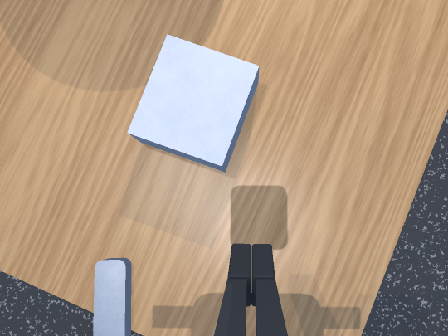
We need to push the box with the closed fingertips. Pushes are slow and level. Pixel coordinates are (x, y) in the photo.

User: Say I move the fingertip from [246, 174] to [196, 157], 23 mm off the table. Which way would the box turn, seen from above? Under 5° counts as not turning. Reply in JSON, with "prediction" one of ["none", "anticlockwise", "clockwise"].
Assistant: {"prediction": "clockwise"}
